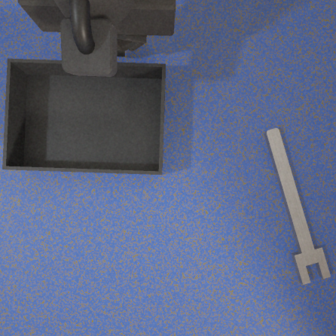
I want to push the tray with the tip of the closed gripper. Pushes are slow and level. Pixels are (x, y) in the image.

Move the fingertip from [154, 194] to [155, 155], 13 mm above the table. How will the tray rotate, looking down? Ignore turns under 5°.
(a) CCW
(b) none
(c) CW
a
